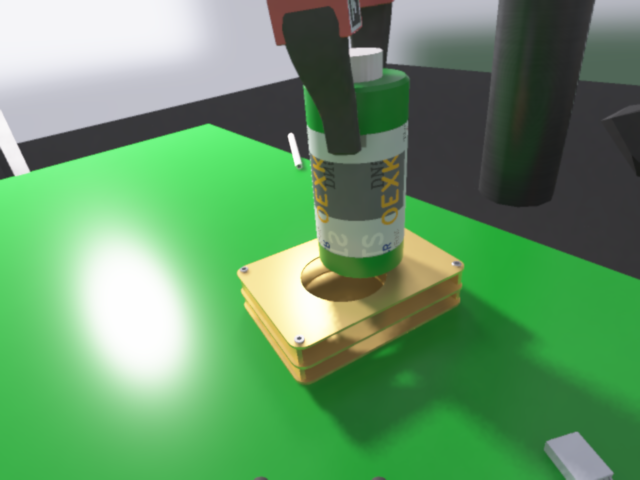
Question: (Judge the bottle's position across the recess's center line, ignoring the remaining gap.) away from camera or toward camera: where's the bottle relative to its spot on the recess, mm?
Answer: away from camera, 10 mm
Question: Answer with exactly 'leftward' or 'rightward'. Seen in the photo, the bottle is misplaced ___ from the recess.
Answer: rightward
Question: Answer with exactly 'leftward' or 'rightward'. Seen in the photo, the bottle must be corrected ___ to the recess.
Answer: leftward
